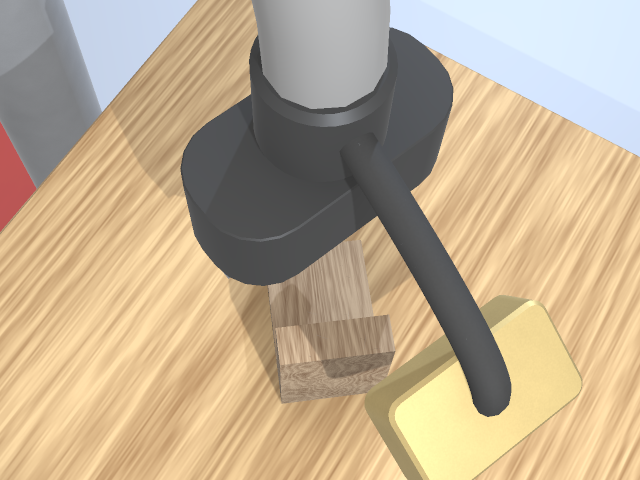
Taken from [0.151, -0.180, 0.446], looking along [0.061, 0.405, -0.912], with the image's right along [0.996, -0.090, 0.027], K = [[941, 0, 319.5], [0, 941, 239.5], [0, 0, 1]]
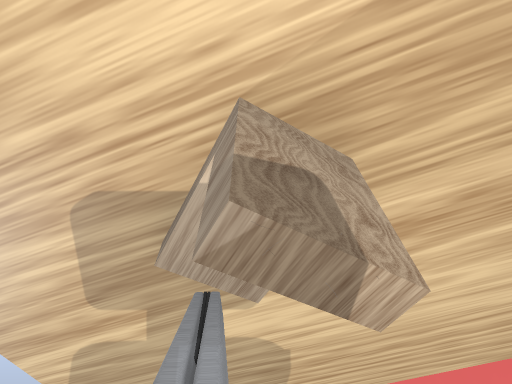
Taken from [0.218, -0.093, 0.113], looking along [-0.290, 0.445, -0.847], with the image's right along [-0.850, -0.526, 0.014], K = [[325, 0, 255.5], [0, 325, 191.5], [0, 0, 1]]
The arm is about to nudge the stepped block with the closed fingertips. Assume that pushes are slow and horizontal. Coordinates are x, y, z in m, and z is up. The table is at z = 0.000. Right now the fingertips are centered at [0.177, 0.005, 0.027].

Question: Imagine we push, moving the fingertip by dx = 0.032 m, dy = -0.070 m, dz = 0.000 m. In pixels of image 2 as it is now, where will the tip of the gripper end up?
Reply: [222, 114]

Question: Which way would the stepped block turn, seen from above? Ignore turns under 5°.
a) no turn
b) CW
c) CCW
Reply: b

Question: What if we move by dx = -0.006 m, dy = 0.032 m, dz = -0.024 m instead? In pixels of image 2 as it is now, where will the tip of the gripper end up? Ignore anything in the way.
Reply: [196, 305]

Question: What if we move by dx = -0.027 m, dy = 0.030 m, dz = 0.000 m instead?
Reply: [230, 361]
